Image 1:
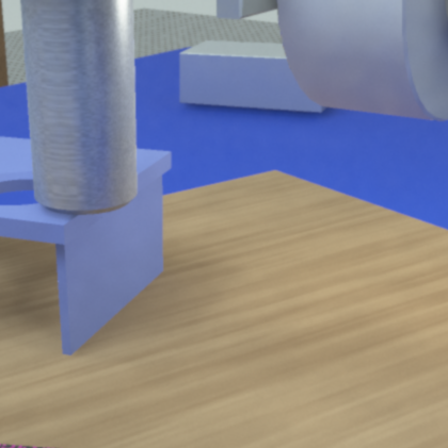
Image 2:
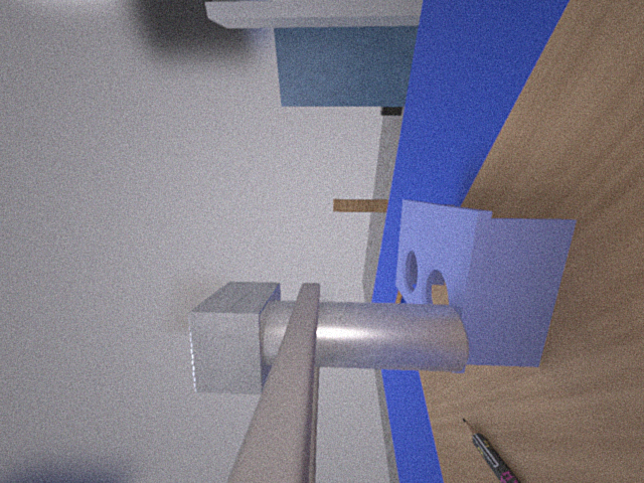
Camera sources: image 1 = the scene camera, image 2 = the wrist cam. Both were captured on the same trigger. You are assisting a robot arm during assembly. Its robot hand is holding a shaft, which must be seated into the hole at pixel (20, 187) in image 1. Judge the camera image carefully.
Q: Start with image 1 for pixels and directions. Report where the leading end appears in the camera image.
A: (86, 200)
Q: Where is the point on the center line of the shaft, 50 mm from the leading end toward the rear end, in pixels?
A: (78, 26)
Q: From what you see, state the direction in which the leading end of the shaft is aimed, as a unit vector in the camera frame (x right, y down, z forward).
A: [0.04, 0.87, 0.49]
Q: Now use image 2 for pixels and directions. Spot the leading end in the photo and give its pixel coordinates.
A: (452, 336)
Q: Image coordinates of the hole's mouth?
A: (433, 295)
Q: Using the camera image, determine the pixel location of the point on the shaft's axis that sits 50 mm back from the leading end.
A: (353, 333)
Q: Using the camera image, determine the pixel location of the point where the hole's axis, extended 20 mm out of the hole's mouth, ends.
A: (400, 295)
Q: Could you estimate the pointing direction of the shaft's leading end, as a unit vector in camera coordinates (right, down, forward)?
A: [1.00, 0.02, -0.03]
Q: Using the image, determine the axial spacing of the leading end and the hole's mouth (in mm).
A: 1.2 mm
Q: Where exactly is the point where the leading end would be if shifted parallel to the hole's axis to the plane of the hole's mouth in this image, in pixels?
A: (455, 336)
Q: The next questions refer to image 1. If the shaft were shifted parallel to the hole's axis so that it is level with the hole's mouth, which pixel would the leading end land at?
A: (86, 204)
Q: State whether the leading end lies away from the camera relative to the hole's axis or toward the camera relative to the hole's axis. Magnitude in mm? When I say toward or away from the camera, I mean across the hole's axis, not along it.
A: Toward, 20.8 mm
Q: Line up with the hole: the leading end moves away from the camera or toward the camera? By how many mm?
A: Away, 20.8 mm
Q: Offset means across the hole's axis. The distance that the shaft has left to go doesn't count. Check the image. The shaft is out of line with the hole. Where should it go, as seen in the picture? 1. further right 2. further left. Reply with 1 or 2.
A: 2
